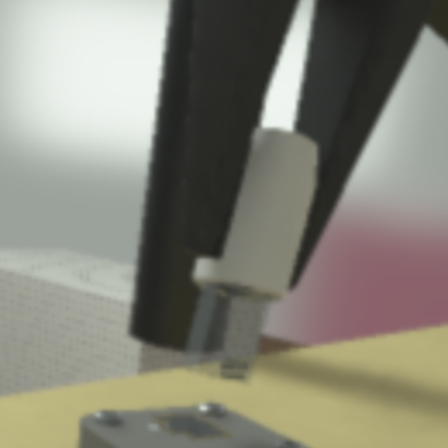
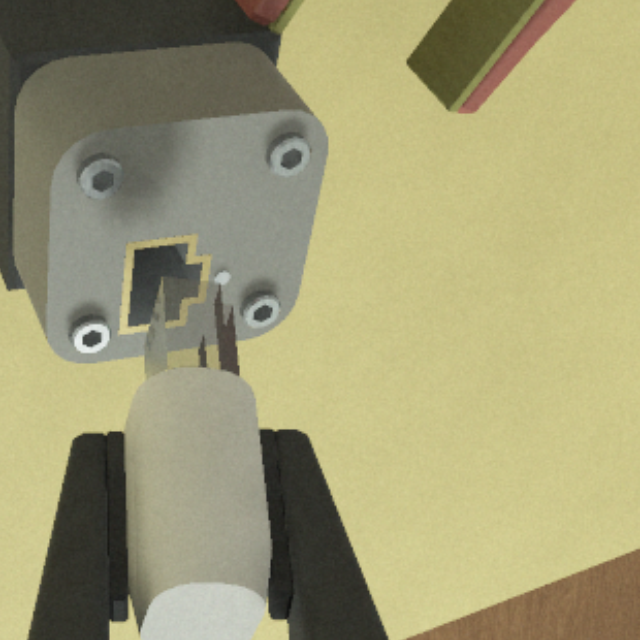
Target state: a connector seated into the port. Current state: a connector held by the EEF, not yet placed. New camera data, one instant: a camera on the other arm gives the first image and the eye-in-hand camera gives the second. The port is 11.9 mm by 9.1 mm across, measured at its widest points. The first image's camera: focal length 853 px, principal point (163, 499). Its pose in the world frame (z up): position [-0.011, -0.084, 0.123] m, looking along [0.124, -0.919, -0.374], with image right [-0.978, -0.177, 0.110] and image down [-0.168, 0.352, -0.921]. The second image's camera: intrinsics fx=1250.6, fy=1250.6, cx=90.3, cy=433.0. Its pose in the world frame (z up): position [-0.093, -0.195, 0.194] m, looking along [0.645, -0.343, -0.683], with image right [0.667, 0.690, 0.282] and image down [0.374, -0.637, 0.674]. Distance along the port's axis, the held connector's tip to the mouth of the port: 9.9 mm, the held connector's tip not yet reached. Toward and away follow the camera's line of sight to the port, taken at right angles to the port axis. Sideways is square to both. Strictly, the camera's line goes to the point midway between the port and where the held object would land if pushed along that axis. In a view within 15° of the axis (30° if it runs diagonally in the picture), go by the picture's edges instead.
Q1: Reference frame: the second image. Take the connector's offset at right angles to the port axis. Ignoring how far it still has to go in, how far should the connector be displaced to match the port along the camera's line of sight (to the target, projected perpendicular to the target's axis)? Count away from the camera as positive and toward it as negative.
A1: +3 mm

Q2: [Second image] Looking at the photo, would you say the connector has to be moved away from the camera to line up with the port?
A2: Yes

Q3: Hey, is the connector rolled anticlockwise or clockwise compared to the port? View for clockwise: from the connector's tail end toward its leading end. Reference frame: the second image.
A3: clockwise

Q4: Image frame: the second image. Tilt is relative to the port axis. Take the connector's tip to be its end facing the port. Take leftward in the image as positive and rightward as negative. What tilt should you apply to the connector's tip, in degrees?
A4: 17.7°

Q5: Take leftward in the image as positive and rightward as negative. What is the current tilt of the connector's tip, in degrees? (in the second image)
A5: -17.7°

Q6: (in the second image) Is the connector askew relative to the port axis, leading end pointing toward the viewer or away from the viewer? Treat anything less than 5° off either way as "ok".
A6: ok
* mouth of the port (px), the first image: (193, 425)
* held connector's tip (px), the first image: (215, 377)
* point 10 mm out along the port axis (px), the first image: (200, 371)
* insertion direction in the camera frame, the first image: [-0.11, 0.92, 0.37]
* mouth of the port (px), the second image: (157, 285)
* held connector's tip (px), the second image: (181, 313)
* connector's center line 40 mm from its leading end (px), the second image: (201, 618)
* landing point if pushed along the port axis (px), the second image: (153, 263)
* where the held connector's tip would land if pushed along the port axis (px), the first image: (207, 431)
